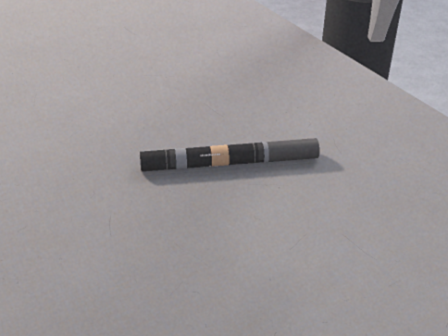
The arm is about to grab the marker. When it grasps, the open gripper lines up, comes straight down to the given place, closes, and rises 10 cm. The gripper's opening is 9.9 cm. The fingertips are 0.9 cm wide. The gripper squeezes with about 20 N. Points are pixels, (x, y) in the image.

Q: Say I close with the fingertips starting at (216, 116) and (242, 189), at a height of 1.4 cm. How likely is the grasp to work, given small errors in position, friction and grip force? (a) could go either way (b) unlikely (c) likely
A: b
